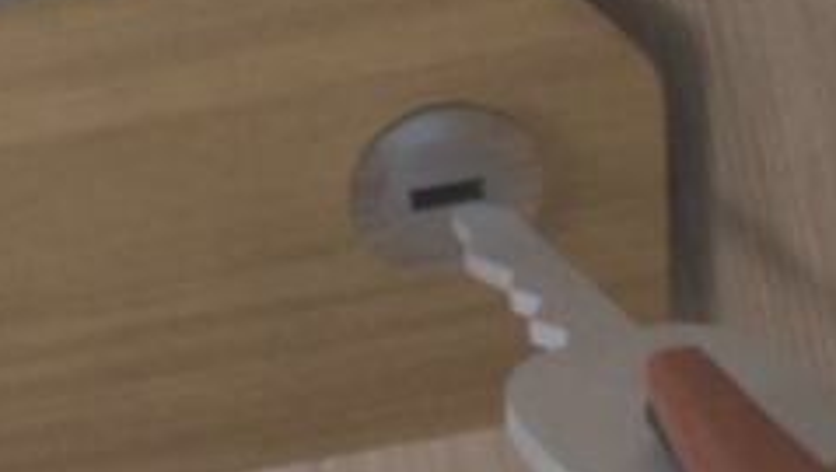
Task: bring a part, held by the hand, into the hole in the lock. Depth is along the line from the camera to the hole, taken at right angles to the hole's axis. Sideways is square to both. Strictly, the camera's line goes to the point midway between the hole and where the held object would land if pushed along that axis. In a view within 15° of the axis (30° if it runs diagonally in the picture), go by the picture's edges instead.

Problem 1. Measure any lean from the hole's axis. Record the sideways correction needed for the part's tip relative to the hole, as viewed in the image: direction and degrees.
Right, 5°

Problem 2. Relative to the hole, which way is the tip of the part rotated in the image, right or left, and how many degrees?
Left, 5 degrees
